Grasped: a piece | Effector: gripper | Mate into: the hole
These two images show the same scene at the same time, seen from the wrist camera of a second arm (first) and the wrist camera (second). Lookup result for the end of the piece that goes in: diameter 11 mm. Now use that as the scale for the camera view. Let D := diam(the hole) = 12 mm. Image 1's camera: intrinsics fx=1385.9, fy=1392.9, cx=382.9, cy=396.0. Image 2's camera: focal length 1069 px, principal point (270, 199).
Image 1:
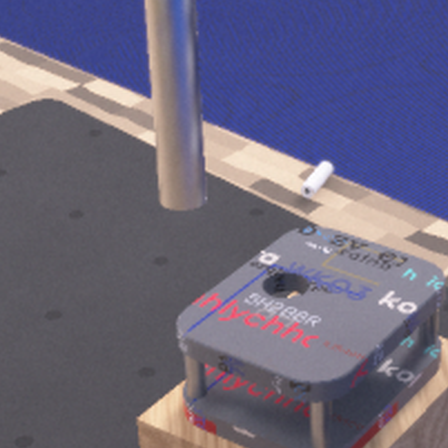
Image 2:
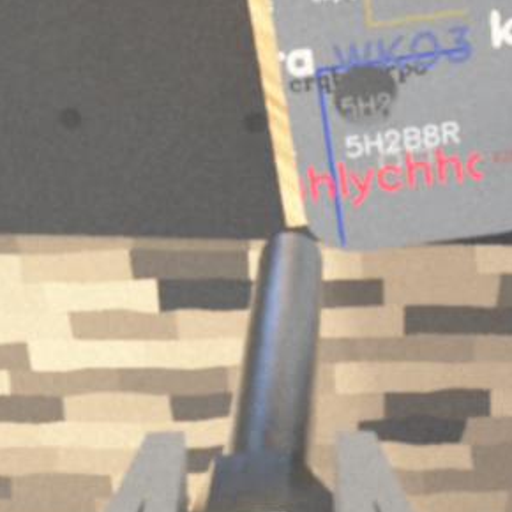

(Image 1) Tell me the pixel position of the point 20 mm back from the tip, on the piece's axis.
(178, 119)
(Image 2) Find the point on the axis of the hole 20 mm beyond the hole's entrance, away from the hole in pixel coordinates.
(373, 137)
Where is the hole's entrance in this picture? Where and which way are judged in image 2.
(366, 96)
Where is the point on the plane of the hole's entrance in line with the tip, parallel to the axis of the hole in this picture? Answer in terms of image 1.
(190, 297)
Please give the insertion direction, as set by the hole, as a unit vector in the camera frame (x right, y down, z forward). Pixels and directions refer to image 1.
[-0.02, 0.80, 0.60]
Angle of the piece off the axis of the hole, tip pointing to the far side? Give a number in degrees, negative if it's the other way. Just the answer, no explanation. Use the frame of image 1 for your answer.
-4
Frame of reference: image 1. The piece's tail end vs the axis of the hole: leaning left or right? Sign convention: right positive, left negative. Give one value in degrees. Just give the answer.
1
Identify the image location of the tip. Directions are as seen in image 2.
(290, 262)
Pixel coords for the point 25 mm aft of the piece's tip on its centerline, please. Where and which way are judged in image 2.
(282, 336)
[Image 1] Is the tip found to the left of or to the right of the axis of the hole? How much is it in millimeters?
Left, 23.7 mm
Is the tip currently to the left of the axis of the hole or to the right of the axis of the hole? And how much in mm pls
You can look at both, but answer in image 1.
Left, 23.7 mm
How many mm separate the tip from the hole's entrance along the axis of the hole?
27.1 mm
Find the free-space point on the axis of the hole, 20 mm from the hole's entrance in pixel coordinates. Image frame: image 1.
(284, 214)
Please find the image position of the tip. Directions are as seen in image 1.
(183, 200)
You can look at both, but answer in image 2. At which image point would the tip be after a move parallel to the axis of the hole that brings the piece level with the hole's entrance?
(291, 194)
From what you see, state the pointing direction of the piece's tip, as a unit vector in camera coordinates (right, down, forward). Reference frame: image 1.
[-0.02, 0.84, 0.55]
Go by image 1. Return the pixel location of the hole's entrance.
(286, 285)
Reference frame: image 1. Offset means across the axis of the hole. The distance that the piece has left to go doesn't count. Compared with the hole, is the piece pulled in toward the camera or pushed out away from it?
Pulled in
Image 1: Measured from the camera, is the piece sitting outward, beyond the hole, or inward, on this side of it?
Inward
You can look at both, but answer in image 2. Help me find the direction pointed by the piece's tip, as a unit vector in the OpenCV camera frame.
[0.06, -0.37, 0.93]
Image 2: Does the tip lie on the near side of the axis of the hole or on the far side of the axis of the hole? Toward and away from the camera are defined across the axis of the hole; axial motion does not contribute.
Far side
